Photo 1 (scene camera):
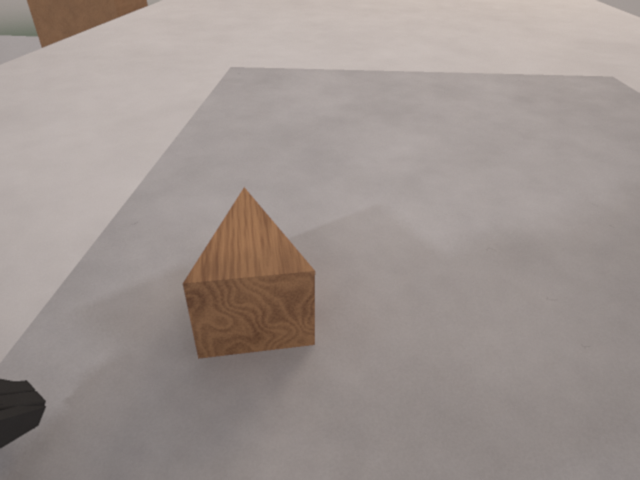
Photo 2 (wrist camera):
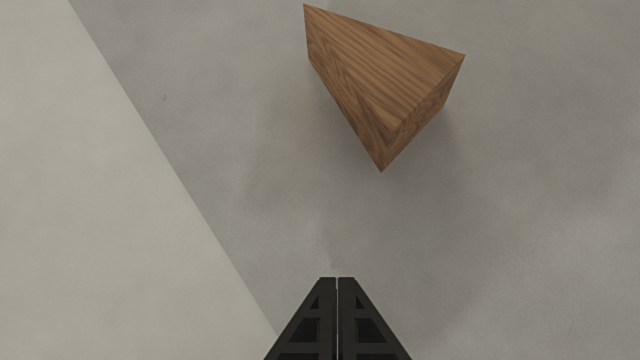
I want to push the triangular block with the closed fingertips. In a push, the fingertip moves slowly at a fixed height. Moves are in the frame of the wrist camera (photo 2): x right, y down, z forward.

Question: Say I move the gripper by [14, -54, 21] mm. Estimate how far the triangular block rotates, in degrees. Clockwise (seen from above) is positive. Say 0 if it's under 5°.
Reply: -19

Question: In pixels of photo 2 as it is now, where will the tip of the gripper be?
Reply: [373, 128]

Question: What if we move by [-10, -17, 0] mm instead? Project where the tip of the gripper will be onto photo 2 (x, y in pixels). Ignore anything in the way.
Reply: [306, 234]

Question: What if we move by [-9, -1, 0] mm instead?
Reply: [308, 283]
